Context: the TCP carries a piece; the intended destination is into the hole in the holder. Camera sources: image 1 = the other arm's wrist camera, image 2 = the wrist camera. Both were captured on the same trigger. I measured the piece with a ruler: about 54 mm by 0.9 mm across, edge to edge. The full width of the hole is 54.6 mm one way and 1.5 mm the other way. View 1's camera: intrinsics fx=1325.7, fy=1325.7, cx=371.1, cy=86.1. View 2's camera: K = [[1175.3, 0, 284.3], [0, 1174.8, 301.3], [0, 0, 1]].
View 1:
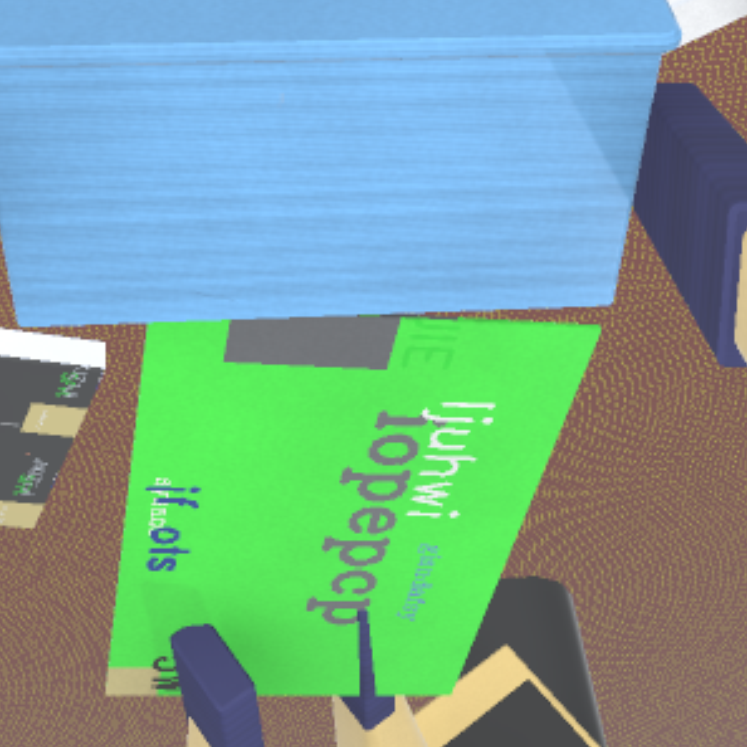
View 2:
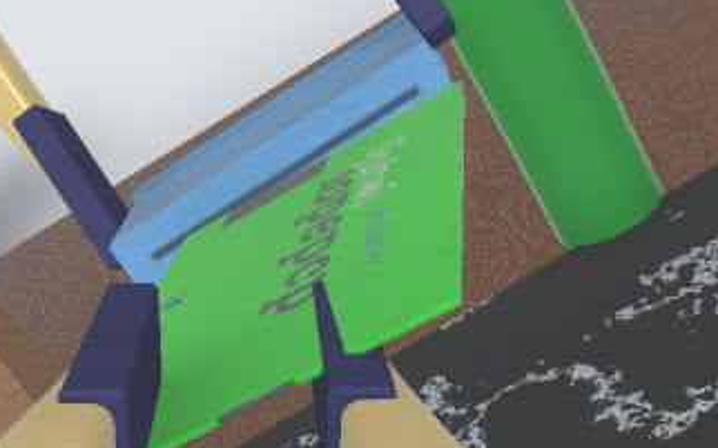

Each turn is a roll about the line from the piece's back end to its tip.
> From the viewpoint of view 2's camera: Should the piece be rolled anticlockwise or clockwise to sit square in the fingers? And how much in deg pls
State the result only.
clockwise, 32 deg
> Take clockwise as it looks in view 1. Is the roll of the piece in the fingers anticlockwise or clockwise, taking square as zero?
clockwise
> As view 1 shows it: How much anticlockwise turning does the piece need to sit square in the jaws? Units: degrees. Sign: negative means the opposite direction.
+32
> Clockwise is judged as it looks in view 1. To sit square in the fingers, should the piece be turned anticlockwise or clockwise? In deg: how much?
anticlockwise, 32 deg
